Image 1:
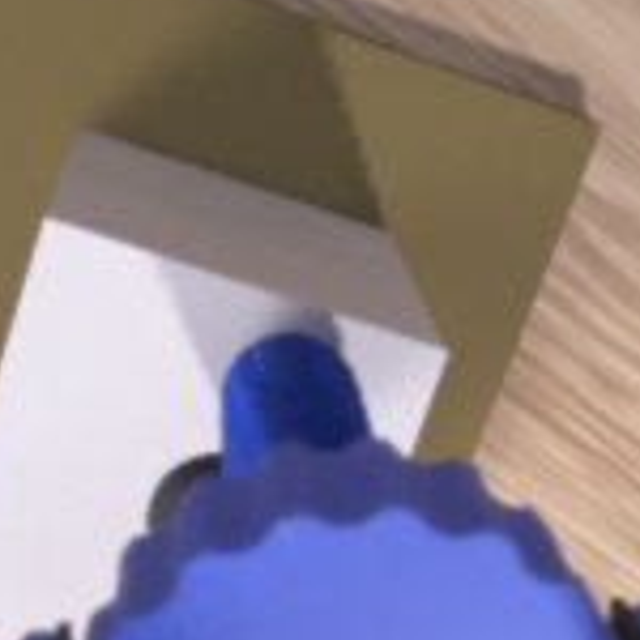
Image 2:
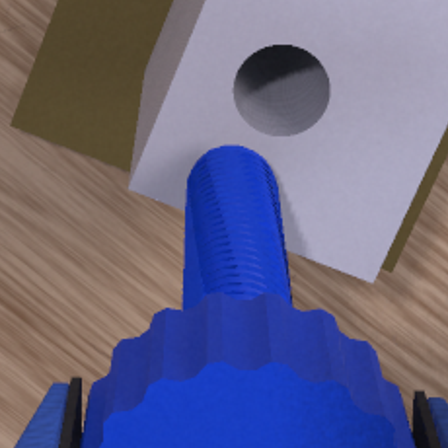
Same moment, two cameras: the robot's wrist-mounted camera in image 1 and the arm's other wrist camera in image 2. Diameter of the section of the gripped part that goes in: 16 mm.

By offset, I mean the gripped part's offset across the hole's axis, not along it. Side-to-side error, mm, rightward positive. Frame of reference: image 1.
9.5 mm

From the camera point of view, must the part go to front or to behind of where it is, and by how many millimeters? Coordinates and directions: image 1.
To behind, 15.4 mm
